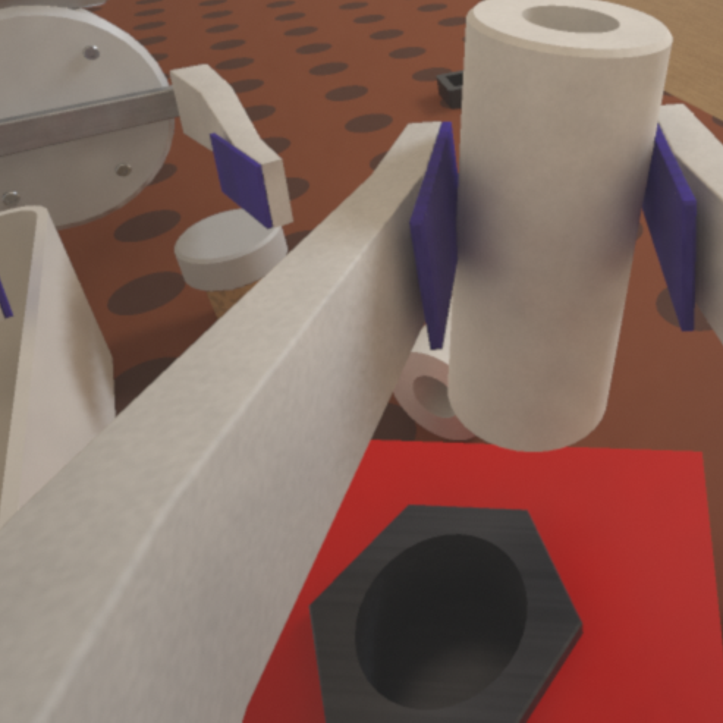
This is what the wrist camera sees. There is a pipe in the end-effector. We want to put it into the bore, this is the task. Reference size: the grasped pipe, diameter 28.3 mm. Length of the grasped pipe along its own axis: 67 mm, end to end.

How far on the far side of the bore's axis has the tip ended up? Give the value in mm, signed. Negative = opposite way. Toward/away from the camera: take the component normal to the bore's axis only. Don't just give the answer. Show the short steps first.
Tip at (528, 387), bore at (442, 612)
Gap along the axis ≈ 27.1 mm
Pushed straight in, it lands at (538, 492)
Its miss has a component of 94.5 px to the far side
Scale that way ≈ 5.06 px/mm
Offset = 94.5 / 5.06 = 18.7 mm
=> 18.7

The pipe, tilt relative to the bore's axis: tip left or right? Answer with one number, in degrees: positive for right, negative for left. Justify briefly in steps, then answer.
Tip at (528, 387)
50 mm back along its center line: (557, 130)
If it were straight, that would be at (501, 131)
The difference has a component of 55.2 px right
At about 6.76 px/mm, that's 55.2 / 6.76 = 8.2 mm
Its top leans asin(8.2 / 50) = 9° that way, so its tip points left
=> -9

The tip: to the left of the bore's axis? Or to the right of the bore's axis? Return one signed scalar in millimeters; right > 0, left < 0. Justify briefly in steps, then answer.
Tip at (528, 387), bore at (442, 612)
Gap along the axis ≈ 27.1 mm
Pushed straight in, it lands at (538, 492)
Its miss has a component of 113.6 px right
Scale that way ≈ 5.63 px/mm
Offset = 113.6 / 5.63 = 20.2 mm
=> 20.2

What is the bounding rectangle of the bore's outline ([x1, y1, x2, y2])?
[354, 534, 527, 709]

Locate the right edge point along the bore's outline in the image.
(526, 591)

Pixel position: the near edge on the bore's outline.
(449, 706)

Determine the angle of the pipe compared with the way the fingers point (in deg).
87

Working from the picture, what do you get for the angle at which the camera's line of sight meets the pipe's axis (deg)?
46

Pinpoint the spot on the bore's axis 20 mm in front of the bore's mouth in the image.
(425, 533)
